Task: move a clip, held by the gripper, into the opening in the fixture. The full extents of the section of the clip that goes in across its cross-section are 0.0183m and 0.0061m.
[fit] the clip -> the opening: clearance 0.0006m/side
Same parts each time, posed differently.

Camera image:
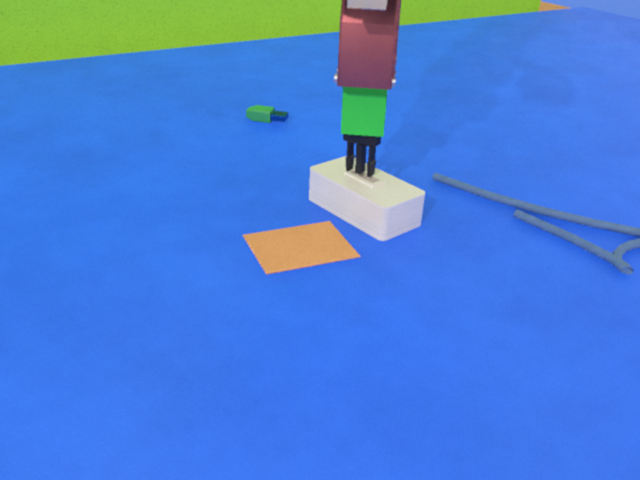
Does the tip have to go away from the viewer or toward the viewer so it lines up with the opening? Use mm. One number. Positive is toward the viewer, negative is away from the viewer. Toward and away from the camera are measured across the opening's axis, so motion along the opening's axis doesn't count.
4
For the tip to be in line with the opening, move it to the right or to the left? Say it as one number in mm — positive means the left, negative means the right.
-3
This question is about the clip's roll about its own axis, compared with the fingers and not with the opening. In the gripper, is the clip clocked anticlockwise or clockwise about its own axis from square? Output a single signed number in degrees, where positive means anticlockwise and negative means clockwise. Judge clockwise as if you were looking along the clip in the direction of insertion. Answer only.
-26
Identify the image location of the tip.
[360, 172]
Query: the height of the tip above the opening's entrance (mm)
0

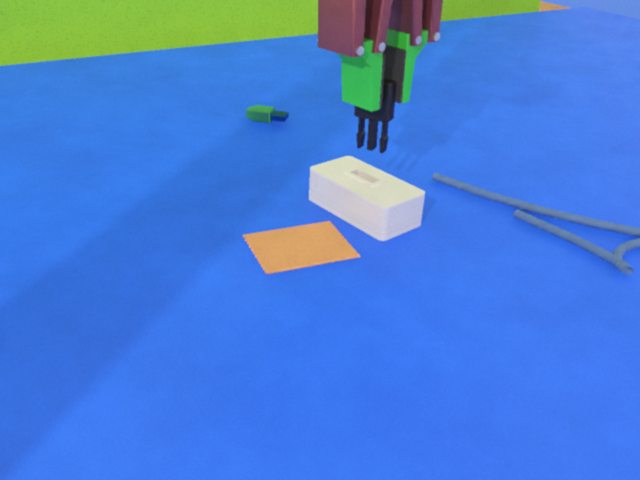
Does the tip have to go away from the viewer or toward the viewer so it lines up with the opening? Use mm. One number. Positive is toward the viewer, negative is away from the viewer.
4
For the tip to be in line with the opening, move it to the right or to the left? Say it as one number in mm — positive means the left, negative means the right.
2
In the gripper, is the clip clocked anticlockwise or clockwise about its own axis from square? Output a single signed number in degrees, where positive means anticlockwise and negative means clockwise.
21
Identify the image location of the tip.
[371, 149]
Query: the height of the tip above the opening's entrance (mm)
15

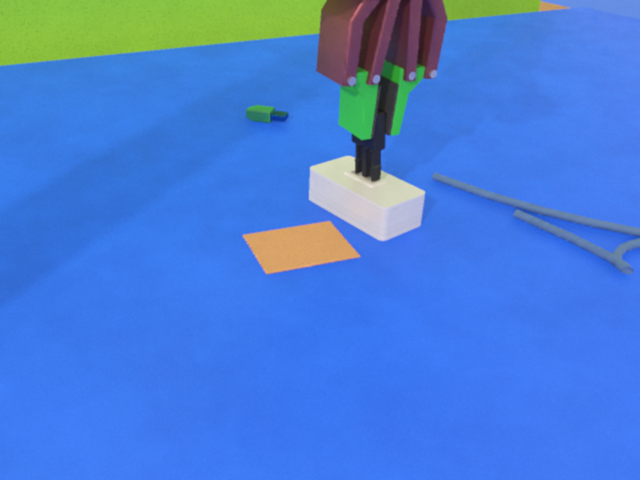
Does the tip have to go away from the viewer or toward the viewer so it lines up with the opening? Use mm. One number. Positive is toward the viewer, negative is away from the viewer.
-1
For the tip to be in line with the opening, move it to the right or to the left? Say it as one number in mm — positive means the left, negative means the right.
1
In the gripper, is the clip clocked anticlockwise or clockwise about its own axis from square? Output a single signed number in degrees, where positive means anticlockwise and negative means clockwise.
4
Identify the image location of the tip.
[367, 176]
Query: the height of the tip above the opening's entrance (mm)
1

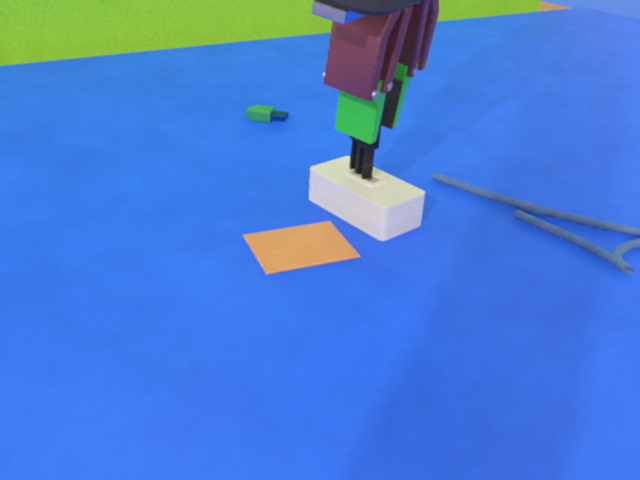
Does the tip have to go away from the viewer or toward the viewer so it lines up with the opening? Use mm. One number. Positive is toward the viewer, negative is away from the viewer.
3
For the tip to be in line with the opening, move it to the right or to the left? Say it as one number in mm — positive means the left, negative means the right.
-3
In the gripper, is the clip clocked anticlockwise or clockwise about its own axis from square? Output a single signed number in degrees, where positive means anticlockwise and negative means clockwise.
-31
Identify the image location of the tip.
[360, 173]
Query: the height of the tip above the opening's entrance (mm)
0

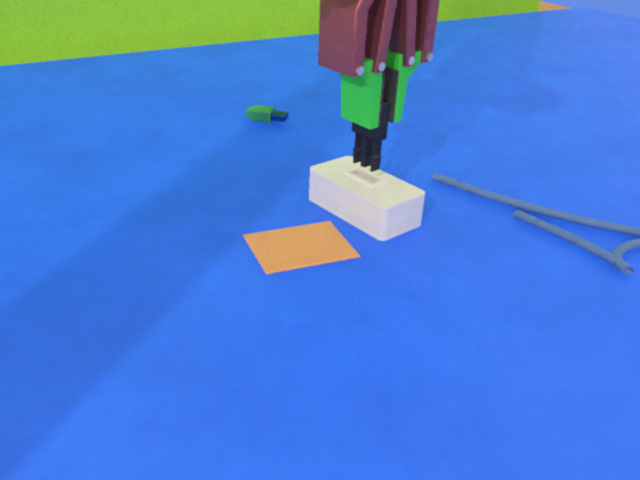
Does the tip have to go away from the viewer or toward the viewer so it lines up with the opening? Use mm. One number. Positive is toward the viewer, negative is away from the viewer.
0
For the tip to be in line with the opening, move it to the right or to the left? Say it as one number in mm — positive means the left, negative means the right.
0
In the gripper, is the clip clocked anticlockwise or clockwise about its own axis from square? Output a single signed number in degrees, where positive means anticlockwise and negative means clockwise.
0
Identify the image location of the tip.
[366, 166]
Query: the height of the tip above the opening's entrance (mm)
6

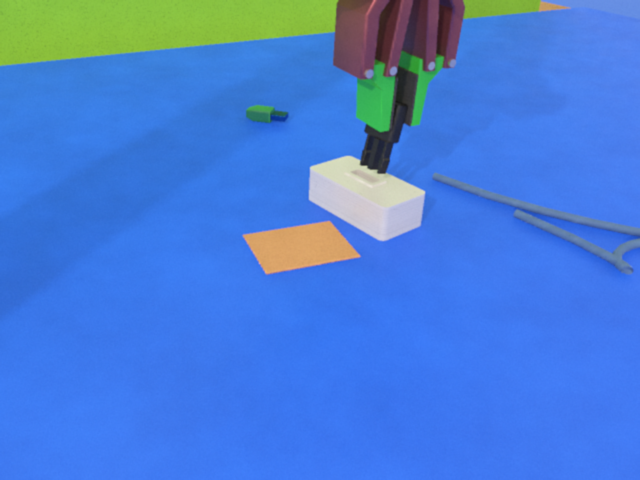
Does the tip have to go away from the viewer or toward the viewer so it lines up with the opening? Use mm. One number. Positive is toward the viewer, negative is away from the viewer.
-2
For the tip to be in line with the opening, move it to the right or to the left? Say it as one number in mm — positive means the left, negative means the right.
4
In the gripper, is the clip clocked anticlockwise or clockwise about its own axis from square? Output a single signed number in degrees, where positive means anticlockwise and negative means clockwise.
9
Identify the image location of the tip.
[372, 169]
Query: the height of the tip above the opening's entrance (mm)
5

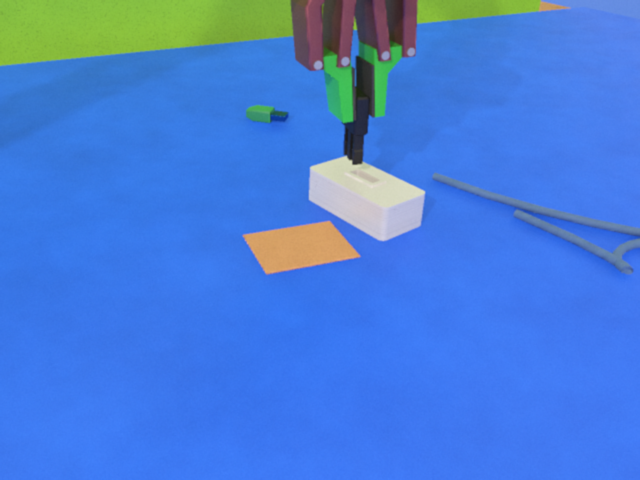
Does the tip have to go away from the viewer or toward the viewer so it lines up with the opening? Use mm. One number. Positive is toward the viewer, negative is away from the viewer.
8
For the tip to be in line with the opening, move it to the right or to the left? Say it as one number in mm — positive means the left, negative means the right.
-8
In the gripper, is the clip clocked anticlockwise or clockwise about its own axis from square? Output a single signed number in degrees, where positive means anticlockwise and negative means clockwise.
0
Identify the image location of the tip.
[352, 159]
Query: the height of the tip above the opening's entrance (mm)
7
